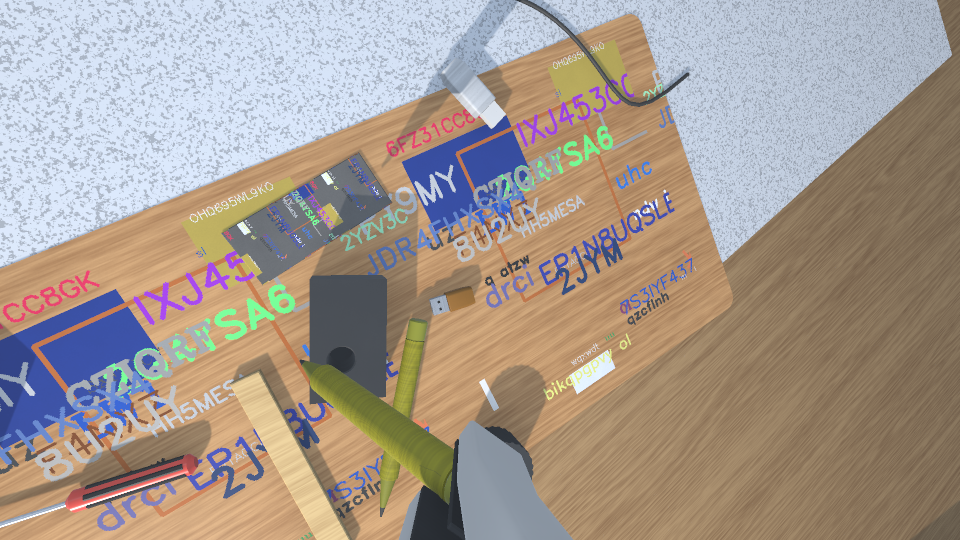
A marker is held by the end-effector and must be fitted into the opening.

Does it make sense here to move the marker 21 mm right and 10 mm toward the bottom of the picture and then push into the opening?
No. Swing the marker's rear end 24.6° left and 4.5° toward the top of the picture, pivoting on its leading end. Then make that move, and slide it straight in.
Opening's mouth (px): (341, 360)
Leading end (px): (300, 360)
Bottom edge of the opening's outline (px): (341, 372)
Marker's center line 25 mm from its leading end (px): (320, 375)
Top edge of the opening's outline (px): (341, 347)
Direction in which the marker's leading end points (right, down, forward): [-0.69, -0.13, 0.72]
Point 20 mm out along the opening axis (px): (341, 369)
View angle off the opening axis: 15.7°
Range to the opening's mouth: 27.5 cm
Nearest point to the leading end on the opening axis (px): (342, 375)
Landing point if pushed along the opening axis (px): (304, 346)
